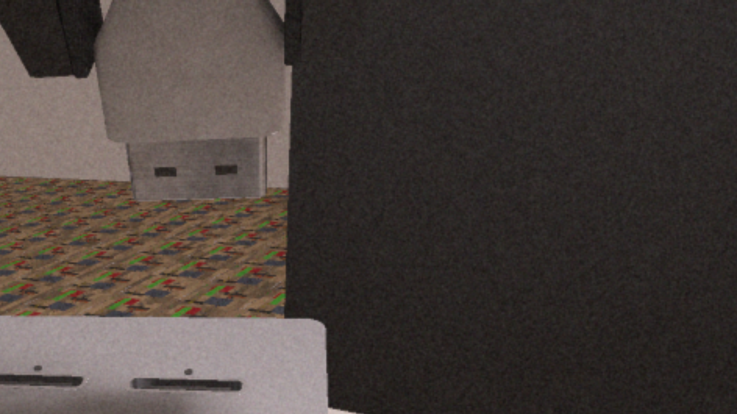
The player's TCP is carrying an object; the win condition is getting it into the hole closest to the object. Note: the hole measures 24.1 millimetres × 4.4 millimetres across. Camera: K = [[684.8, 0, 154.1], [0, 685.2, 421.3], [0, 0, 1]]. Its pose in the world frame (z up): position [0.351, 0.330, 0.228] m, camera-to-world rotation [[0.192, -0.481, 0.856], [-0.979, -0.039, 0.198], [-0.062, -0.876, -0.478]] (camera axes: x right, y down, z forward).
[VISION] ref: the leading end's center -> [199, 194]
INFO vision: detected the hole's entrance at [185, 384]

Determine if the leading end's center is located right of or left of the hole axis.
Right

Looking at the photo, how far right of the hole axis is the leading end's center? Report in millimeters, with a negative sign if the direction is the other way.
4.7

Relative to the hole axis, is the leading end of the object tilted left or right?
Right

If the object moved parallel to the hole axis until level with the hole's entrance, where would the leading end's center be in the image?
[207, 385]

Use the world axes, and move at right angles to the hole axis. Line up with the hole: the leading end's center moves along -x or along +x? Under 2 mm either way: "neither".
neither

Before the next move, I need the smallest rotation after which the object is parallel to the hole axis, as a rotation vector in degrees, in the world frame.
[0, 10, 0]

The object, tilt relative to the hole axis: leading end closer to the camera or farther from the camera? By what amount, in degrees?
Farther, 10 degrees

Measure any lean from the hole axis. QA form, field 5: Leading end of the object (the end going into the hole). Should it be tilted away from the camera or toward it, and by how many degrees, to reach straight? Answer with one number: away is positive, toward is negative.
-10°

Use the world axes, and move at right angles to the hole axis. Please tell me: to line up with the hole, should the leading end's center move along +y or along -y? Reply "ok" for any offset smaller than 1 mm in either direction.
+y

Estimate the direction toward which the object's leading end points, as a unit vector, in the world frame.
[0.28, 0.00, -0.96]

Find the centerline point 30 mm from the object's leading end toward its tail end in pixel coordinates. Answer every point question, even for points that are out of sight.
[185, 3]

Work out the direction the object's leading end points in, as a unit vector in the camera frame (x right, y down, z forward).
[0.12, 0.71, 0.70]

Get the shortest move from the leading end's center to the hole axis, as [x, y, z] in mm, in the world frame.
[0.0, 4.8, 0.0]

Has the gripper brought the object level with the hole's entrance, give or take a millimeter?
No
